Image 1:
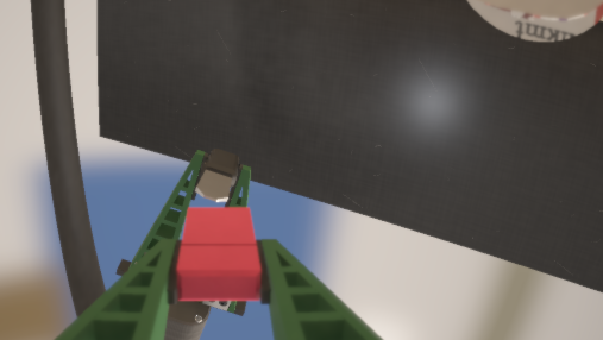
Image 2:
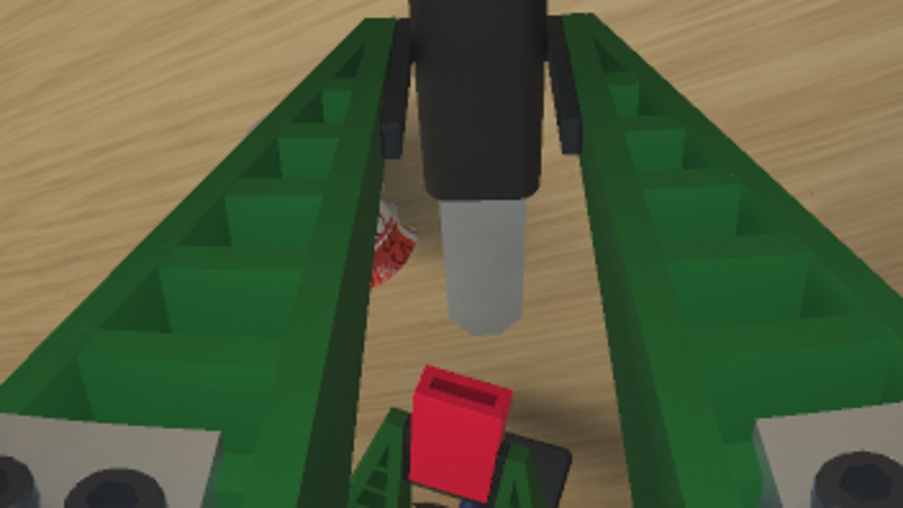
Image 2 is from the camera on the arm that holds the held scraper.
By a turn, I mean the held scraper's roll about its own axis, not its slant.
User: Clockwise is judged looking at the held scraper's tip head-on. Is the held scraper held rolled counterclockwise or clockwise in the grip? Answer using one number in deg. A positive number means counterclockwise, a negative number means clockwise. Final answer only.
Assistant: 0
